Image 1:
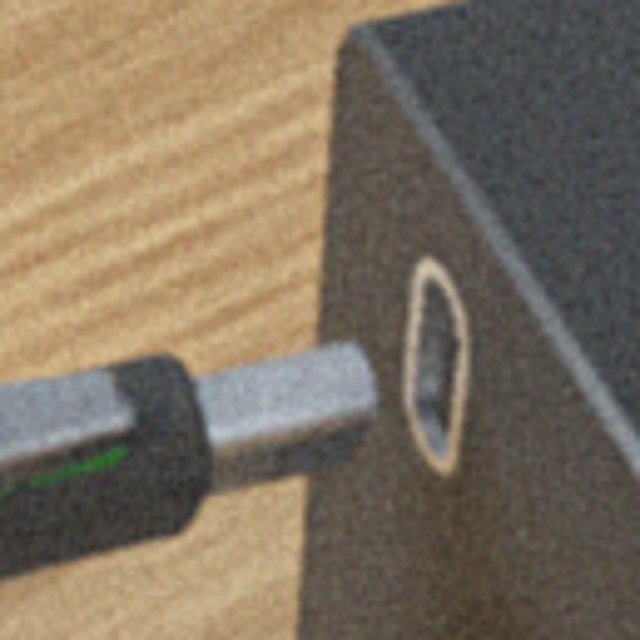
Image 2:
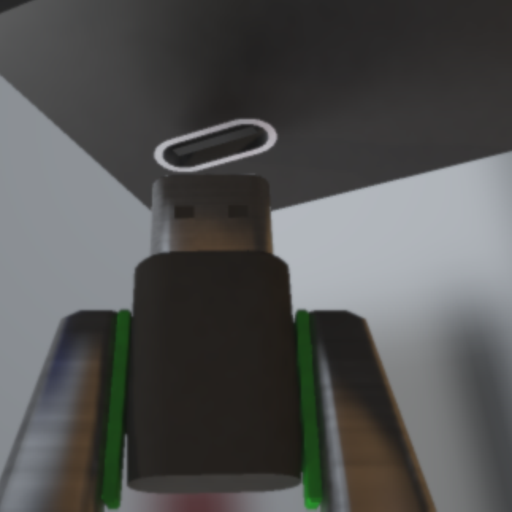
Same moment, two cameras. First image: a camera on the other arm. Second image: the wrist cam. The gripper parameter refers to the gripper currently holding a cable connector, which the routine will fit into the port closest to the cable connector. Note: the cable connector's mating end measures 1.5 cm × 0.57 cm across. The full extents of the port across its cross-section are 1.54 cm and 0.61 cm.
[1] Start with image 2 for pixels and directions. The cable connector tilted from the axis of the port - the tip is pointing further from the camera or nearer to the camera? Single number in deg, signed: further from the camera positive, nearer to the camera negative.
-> -1

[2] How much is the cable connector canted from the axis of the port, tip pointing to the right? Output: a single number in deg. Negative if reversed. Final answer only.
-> -1

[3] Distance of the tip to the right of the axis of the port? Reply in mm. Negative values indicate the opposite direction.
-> 0

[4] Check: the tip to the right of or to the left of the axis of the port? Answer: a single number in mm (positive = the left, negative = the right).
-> 0

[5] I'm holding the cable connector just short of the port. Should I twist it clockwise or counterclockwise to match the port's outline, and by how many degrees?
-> Counterclockwise, 26 degrees.

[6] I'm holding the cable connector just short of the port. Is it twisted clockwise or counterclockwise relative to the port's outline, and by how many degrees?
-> Clockwise, 26 degrees.

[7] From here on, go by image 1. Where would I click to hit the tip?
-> (347, 403)

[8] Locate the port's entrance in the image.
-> (436, 368)

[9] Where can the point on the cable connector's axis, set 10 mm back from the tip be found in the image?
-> (202, 438)

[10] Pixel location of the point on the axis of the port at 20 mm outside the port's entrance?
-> (150, 442)

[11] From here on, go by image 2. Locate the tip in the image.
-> (210, 185)

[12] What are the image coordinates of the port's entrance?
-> (214, 146)

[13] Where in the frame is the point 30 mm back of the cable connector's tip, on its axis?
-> (213, 431)

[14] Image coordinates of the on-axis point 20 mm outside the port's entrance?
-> (214, 284)

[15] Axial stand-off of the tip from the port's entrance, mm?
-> 7 mm

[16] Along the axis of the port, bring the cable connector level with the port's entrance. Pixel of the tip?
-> (211, 142)

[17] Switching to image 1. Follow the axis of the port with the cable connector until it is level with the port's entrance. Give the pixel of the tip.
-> (442, 379)
